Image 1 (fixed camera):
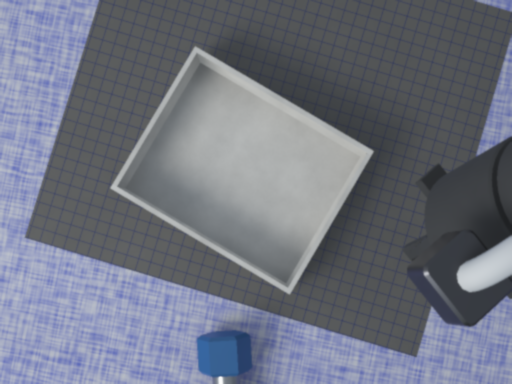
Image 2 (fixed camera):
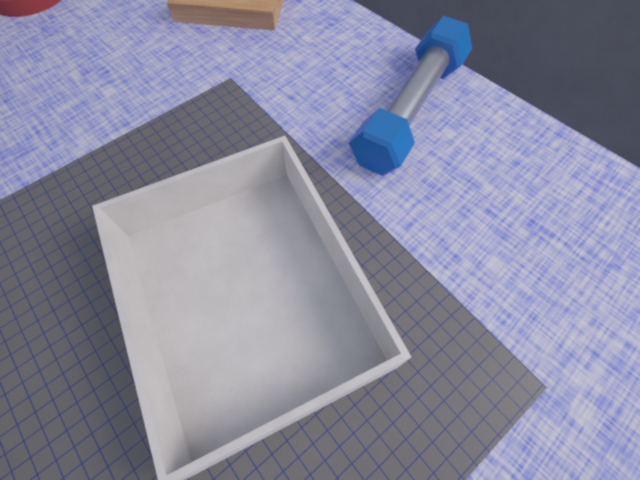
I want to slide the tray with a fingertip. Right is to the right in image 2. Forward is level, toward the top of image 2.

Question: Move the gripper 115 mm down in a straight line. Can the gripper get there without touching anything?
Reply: Yes
